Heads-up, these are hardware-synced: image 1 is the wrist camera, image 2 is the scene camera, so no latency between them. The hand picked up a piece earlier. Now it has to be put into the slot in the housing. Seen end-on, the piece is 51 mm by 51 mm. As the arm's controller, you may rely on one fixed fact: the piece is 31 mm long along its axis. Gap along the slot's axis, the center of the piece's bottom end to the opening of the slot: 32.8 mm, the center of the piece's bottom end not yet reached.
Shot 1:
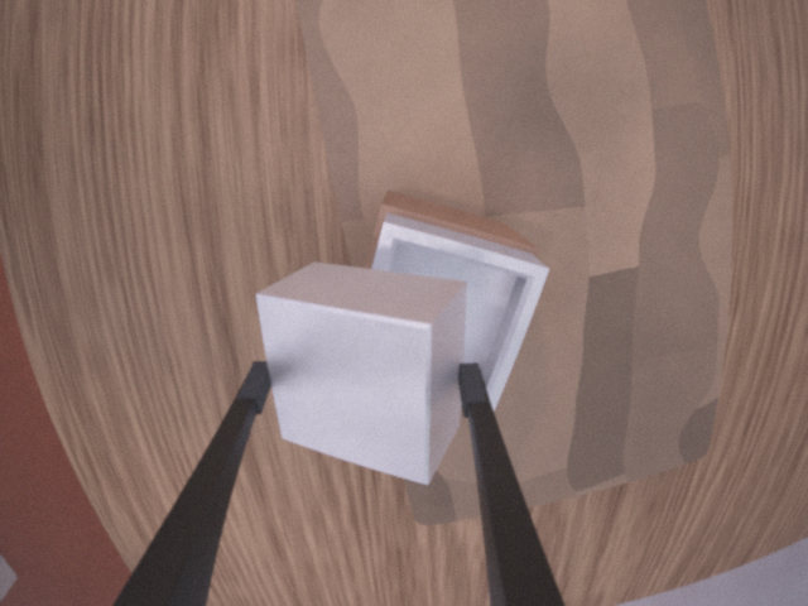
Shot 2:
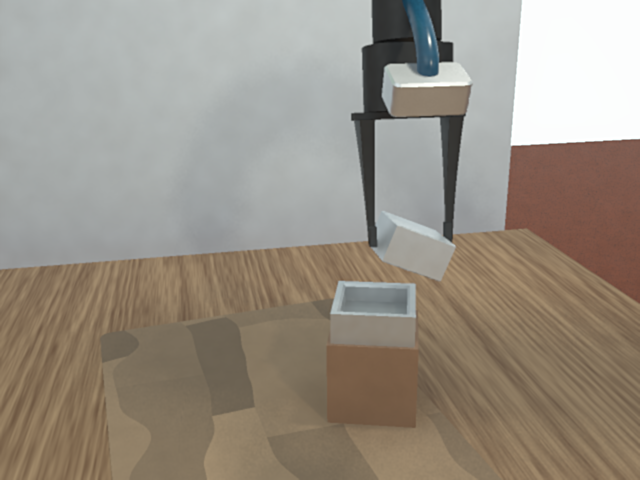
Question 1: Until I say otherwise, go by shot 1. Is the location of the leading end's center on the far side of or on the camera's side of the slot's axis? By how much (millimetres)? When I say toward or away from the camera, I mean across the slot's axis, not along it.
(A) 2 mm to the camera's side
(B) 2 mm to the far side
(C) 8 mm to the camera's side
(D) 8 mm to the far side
C

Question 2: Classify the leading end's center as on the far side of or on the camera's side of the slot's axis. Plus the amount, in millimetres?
8 mm to the camera's side

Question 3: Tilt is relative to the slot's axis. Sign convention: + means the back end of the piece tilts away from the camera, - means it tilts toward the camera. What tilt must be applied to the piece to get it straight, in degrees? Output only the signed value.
-2

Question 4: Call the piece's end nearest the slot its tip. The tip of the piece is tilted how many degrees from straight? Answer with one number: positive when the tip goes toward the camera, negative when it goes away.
+2°

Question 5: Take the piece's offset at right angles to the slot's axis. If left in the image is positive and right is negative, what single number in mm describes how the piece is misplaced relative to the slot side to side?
+20 mm

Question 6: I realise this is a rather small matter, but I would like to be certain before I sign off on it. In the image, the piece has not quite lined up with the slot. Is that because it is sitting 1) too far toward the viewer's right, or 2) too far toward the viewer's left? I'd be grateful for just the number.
2

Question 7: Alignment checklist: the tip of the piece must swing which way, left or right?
left

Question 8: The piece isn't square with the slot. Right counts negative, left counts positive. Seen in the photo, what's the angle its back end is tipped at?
24°

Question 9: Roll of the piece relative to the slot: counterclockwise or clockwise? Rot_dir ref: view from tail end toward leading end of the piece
counterclockwise

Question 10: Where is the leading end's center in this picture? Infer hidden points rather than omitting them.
[388, 344]

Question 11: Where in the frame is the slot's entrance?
[444, 325]

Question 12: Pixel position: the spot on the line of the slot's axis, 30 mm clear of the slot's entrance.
[451, 358]

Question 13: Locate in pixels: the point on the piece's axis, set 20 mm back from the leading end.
[359, 375]

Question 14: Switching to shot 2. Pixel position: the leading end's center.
[402, 262]

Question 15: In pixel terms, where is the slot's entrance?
[374, 298]

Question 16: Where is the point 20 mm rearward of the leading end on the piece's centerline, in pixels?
[412, 240]

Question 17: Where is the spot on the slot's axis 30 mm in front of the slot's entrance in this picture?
[375, 264]

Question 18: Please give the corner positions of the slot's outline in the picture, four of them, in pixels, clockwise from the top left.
[345, 284], [407, 286], [407, 313], [339, 310]

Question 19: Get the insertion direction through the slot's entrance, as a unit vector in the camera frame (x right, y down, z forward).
[0.01, 0.94, 0.33]

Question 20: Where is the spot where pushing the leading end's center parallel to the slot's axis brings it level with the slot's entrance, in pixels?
[401, 299]

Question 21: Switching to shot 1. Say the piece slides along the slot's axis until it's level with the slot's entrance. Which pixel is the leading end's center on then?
[391, 309]

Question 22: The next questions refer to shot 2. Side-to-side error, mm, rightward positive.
22 mm
